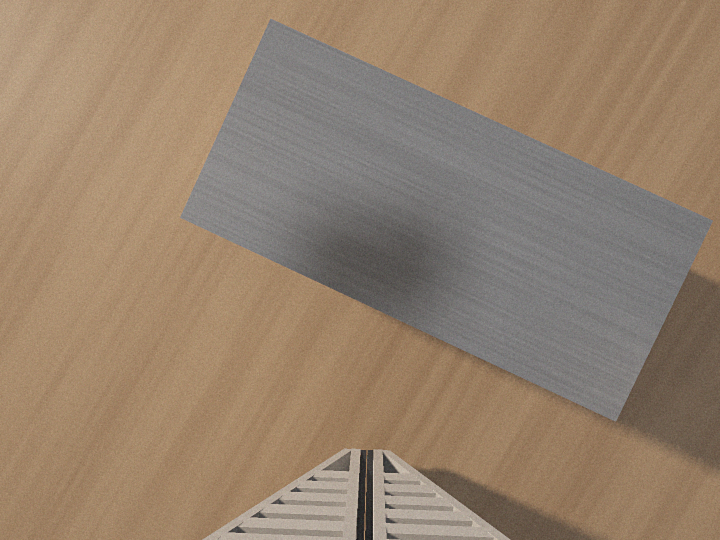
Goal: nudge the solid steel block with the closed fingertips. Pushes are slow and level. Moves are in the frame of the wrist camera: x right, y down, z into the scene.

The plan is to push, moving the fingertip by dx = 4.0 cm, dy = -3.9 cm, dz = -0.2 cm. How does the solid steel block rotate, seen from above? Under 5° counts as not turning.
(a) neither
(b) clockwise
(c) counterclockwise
c
